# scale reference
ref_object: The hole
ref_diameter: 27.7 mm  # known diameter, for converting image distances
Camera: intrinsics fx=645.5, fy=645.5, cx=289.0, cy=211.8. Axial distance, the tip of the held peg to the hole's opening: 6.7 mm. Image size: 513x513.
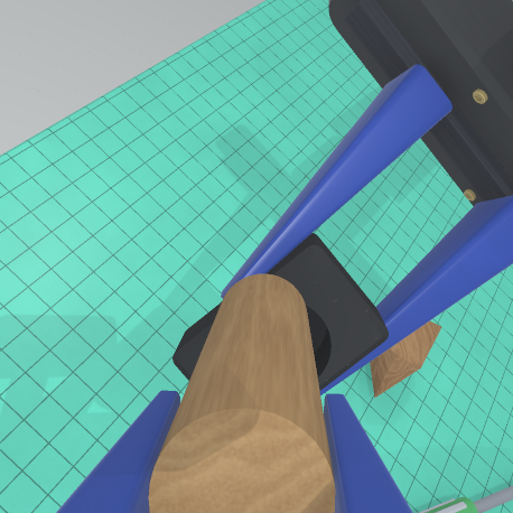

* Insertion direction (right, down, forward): [-0.01, -0.13, 0.99]
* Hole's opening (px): x=283, y=346
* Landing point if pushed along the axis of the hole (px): x=264, y=310
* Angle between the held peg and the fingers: 8 deg
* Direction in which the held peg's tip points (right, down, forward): [-0.01, -0.09, 1.00]
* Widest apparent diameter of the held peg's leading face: 88 px
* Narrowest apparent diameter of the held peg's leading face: 86 px
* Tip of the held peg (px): x=263, y=317
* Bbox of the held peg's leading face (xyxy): [219, 273, 307, 360]
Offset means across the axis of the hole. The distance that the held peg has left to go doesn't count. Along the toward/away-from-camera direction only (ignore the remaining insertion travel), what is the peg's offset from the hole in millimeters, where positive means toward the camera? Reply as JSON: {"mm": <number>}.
{"mm": 10.4}
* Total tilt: 3 deg
